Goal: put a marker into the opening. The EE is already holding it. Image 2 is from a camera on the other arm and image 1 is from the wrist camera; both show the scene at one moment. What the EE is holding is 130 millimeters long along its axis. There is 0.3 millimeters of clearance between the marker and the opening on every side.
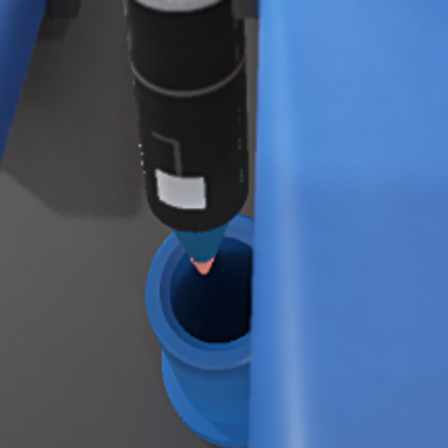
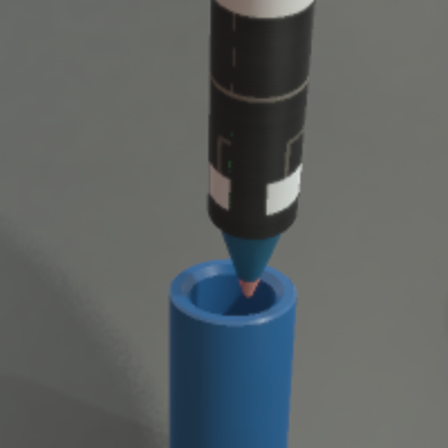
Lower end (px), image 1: (203, 269)
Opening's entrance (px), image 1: (219, 285)
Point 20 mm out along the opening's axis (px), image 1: (205, 230)
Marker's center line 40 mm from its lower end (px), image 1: (187, 38)
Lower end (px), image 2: (248, 293)
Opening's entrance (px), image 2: (233, 288)
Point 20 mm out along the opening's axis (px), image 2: (237, 160)
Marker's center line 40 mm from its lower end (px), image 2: (259, 59)
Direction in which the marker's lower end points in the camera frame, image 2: [-0.03, 0.72, 0.70]
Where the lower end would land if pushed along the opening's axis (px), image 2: (248, 295)
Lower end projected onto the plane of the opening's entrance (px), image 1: (204, 270)
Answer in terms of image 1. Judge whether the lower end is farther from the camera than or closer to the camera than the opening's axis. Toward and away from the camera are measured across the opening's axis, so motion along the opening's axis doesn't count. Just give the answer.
Farther
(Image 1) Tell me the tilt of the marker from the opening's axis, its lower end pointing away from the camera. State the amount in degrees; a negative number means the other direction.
-15
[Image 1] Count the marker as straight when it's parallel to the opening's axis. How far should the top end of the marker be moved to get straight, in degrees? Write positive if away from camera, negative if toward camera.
-15°
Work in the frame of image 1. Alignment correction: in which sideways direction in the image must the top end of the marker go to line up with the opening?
Left
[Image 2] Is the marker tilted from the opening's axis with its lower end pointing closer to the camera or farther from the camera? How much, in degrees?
Farther, 16°
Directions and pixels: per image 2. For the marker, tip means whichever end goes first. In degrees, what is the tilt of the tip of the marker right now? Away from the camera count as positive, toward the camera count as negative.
+16°
